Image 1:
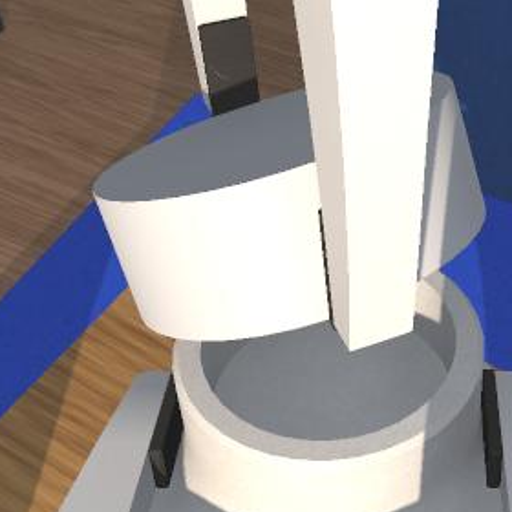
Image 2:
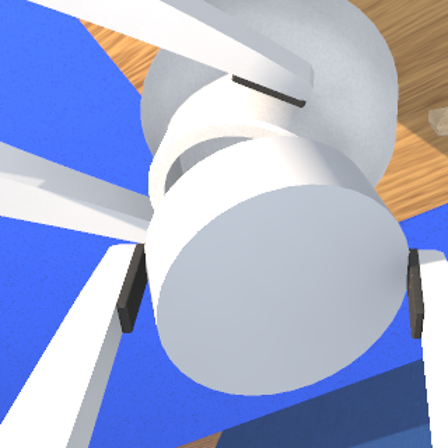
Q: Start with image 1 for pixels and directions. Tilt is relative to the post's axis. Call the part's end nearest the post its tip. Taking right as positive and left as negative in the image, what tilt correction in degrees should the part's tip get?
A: -13°
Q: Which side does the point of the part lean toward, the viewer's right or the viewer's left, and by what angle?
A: The viewer's right, 13°
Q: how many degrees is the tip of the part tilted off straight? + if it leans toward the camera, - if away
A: +22°
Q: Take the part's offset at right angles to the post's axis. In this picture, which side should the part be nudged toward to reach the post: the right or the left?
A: It should be nudged toward the right.
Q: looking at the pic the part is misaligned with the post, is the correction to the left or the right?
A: to the right
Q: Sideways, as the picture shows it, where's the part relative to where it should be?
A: Too far left
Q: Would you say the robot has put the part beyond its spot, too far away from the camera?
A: Yes
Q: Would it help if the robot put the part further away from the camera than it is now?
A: No
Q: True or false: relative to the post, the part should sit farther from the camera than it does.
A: False
